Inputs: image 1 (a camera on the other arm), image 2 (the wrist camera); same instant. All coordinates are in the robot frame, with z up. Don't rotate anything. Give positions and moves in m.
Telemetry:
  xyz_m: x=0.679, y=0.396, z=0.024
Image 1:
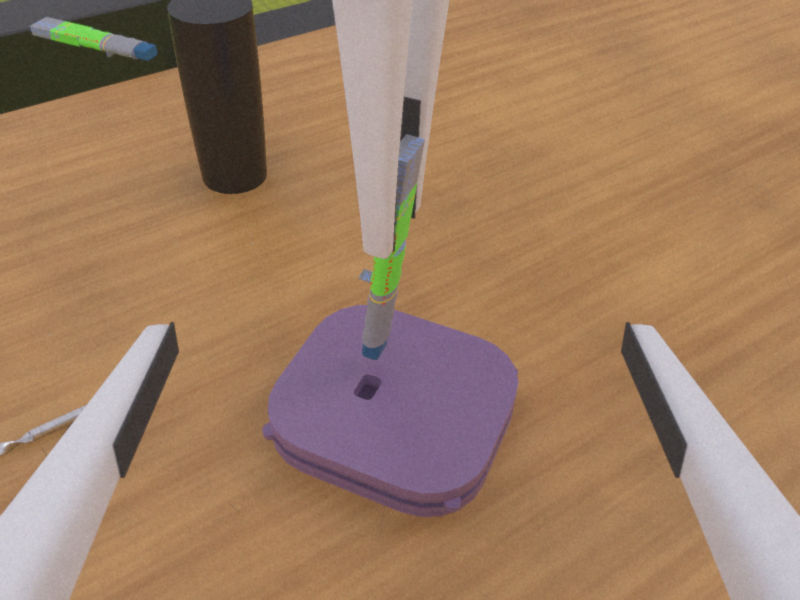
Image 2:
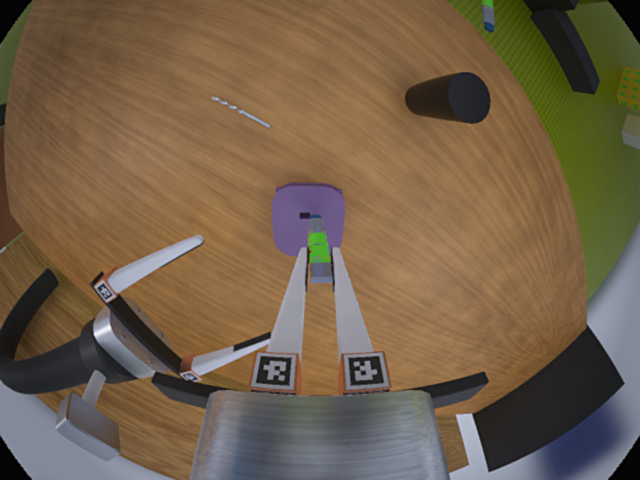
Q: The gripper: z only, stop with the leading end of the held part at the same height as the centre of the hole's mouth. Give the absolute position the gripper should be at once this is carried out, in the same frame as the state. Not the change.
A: x=0.679, y=0.396, z=0.017
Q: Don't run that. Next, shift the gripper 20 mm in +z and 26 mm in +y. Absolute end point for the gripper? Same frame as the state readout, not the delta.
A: x=0.679, y=0.422, z=0.044
